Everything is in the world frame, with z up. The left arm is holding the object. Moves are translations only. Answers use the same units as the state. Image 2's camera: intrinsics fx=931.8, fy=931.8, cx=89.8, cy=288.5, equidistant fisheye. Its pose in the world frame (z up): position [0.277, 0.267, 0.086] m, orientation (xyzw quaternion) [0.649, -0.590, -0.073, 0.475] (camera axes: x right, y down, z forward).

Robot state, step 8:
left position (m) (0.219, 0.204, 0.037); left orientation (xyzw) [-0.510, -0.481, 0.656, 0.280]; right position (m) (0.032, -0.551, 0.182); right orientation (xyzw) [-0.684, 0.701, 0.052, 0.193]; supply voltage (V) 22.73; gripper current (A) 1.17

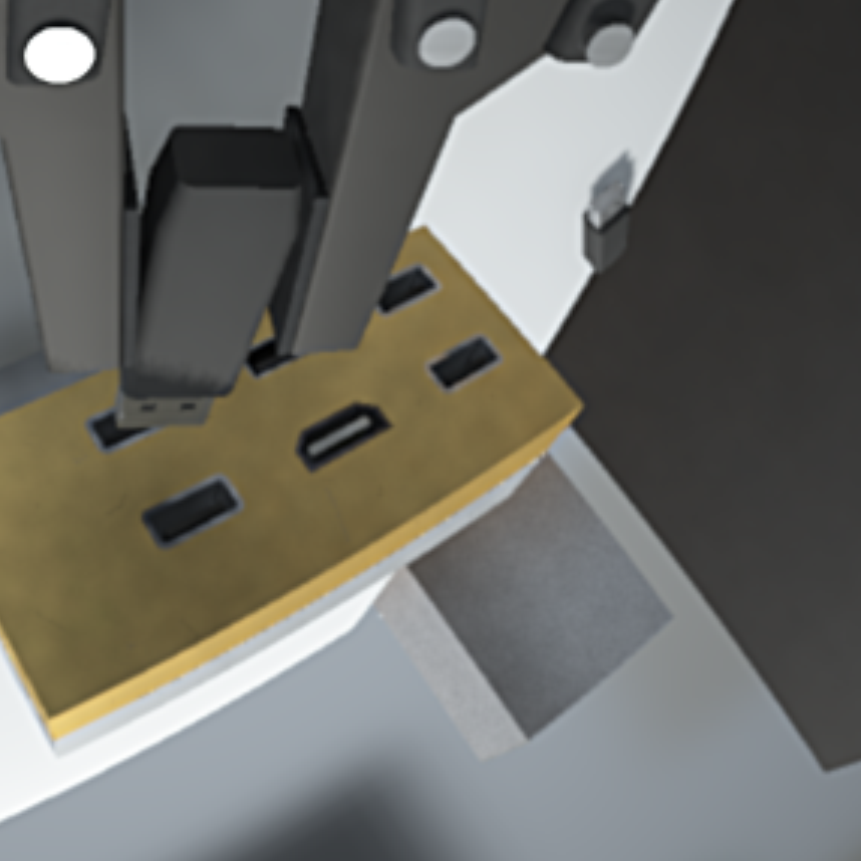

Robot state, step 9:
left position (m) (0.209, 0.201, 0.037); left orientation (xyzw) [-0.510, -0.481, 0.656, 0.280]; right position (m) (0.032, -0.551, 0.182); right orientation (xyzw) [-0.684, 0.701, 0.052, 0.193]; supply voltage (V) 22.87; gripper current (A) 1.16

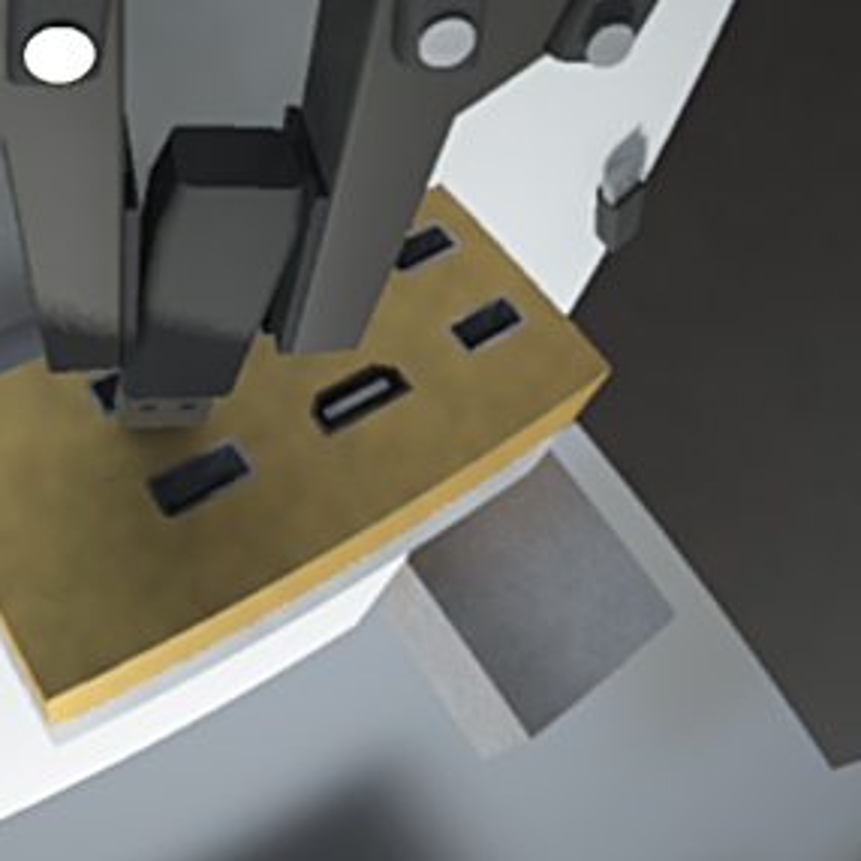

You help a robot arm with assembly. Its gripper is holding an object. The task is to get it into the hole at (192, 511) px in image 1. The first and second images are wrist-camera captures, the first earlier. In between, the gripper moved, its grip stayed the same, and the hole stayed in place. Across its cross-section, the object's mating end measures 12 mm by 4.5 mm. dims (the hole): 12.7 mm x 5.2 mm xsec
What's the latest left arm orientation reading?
[-0.510, -0.481, 0.656, 0.280]
